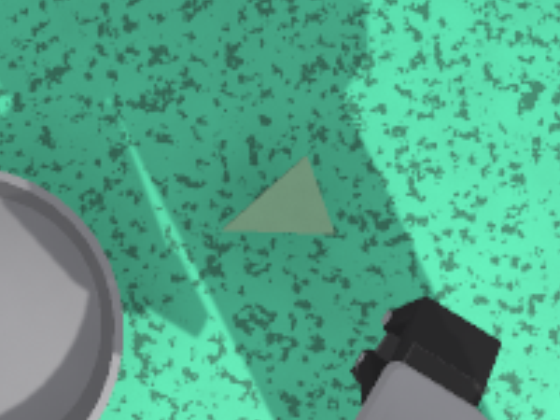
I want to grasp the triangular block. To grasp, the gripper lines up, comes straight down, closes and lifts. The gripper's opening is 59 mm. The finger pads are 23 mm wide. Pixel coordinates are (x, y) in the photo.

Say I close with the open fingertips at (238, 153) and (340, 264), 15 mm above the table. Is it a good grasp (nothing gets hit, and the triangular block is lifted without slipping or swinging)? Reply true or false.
true
